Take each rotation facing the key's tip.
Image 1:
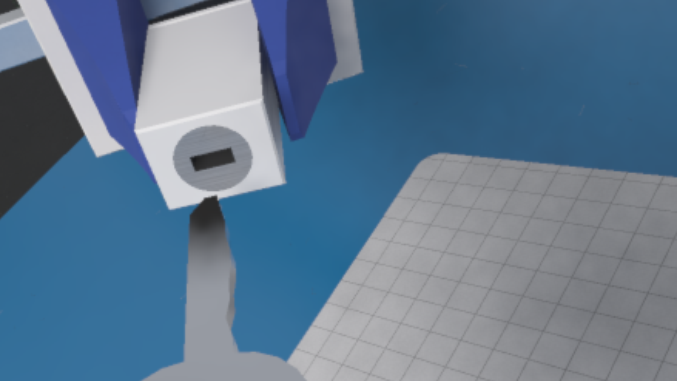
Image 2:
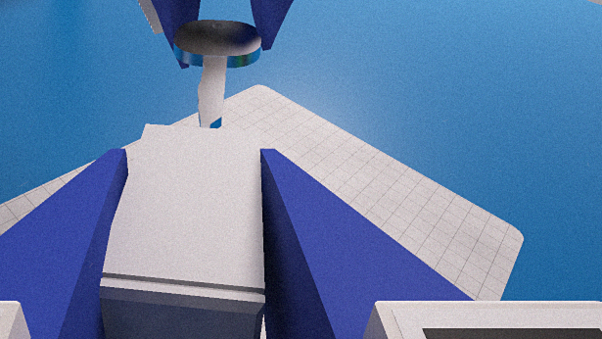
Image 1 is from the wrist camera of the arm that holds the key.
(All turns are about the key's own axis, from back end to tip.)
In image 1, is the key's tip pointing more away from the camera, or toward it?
away
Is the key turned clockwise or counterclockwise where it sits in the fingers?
clockwise
